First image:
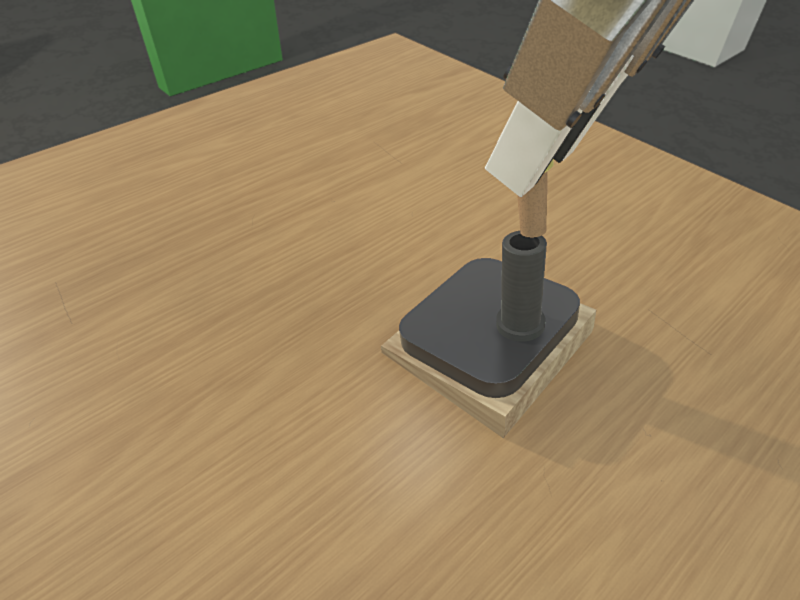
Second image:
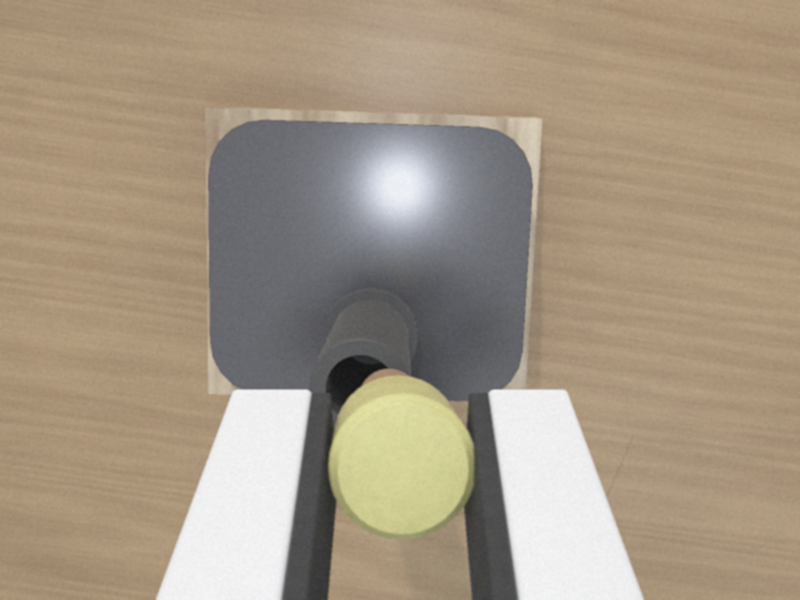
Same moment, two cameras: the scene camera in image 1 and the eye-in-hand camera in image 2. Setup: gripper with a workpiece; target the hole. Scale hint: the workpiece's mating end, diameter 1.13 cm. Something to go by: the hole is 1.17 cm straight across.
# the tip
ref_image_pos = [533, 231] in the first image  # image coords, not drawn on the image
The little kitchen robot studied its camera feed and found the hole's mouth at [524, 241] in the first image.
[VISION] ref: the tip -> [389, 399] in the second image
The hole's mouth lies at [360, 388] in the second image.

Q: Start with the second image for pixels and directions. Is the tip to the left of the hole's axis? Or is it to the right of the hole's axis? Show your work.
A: Tip at [389, 399], hole at [360, 388]
Gap along the axis ≈ 2.5 mm
Pushed straight in, it lands at [389, 394]
Its miss has a component of 29.6 px to the right
Scale that way ≈ 6.0 px/mm
Offset = 29.6 / 6.0 = 4.9 mm
Answer: Right
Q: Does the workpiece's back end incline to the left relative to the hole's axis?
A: No
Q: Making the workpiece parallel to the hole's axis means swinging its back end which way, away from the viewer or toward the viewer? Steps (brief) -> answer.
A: If it were straight, the workpiece would be seen about 17° from end-on
It's seen about 11° from end-on
Its back end leans 17 - 11 = 6° toward the viewer, so its tip points away from the viewer
Answer: Away
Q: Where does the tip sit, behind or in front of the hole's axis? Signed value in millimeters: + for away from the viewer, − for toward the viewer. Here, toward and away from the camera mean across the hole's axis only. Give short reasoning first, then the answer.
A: The second image: tip at [389, 399], hole at [360, 388]
The first image: tip at [533, 231], hole at [524, 241]
Let g be the gap along the axis, d the offset away from the second image's camera, and s the offset to the right in the second image
s ≈ 4.9 mm
In the second image it looks 0.8 mm out along the axis: 0.28 g + 0.96 d - 0.07 s = 0.8
In the first image it looks 4.2 mm out along the axis: 0.82 g - 0.33 d + 0.47 s = 4.2
Solving: g = 2.5 mm, d = 0.5 mm
Answer: 0.5
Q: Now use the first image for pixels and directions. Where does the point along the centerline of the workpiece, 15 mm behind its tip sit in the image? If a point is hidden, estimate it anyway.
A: [532, 195]
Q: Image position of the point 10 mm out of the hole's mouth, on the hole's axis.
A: [525, 220]
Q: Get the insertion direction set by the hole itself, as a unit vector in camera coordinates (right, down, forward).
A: [0.11, 0.76, 0.64]
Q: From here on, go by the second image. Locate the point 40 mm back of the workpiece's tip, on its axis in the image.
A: [402, 467]
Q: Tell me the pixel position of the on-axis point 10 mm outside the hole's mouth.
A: [356, 407]
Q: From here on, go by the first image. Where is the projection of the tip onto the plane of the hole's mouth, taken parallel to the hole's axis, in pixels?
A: [532, 236]
